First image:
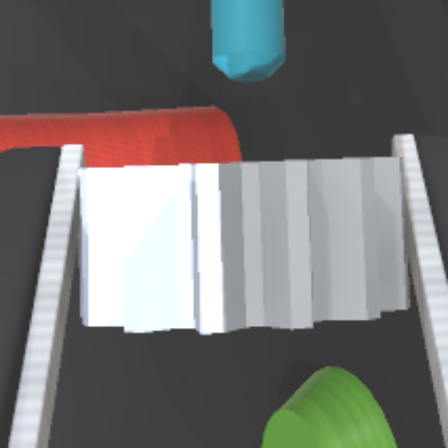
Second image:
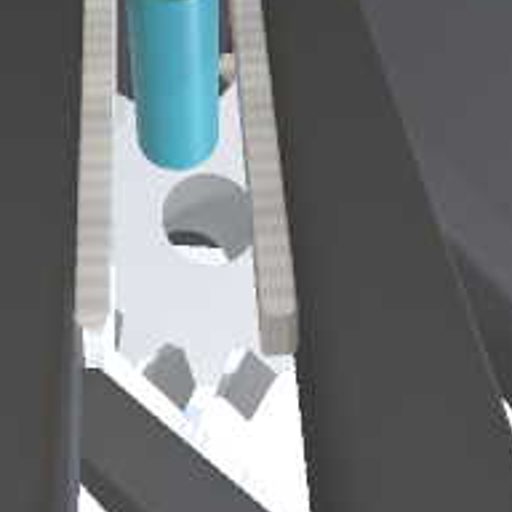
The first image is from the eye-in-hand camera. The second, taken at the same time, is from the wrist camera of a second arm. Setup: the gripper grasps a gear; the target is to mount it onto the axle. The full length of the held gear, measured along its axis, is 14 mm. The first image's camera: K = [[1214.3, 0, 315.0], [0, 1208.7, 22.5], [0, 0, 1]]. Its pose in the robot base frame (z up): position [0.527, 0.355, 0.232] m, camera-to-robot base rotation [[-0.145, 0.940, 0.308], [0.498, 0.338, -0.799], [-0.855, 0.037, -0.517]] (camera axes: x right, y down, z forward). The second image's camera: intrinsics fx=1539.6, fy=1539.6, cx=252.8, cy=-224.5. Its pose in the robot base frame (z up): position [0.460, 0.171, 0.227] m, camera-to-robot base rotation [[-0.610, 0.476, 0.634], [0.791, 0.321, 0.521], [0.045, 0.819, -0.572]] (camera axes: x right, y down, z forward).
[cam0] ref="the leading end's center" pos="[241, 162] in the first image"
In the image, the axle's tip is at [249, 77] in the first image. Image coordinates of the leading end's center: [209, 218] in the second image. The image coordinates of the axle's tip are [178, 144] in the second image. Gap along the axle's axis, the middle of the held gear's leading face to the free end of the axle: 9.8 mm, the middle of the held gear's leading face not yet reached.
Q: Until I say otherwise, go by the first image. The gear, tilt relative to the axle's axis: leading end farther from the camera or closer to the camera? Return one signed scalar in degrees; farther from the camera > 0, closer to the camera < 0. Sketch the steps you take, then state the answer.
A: If it were straight, the gear would be seen about 79° from end-on
It's seen about 90° from end-on
Its tail end leans 90 - 79 = 11° farther from the camera, so its leading end points closer to the camera
Answer: -11
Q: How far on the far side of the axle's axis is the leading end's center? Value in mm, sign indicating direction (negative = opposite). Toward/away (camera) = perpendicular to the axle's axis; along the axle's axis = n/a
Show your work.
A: The first image: leading end at [241, 162], axle at [249, 77]
The second image: leading end at [209, 218], axle at [178, 144]
Let g be the gap along the axis, d the offset away from the first image's camera, and s the offset to the right in the first image
s ≈ -1.0 mm
In the first image it looks 8.5 mm out along the axis: 0.96 g + 0.27 d = 8.5
In the second image it looks 2.7 mm across the axis (right is positive): -0.89 d + 0.47 s = 2.7
Solving: g = 9.9 mm, d = -3.6 mm
Answer: -3.6
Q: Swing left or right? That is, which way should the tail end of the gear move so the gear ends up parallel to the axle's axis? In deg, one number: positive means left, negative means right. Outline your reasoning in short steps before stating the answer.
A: Leading end at [241, 162]
10 mm back along its center line: [244, 264]
If it were straight, that would be at [244, 264]
The difference has a component of 0.6 px right
At about 10.31 px/mm, that's 0.6 / 10.31 = 0.1 mm
Its tail end leans asin(0.1 / 10) = 1° that way, so its leading end points left
Answer: 1
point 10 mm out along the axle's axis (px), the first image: [252, 171]
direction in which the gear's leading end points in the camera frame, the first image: [-0.04, -0.99, 0.12]
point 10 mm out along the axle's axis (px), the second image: [180, 197]
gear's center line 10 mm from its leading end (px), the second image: [193, 257]
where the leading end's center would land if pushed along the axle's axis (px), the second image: [208, 166]
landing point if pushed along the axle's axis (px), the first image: [239, 68]
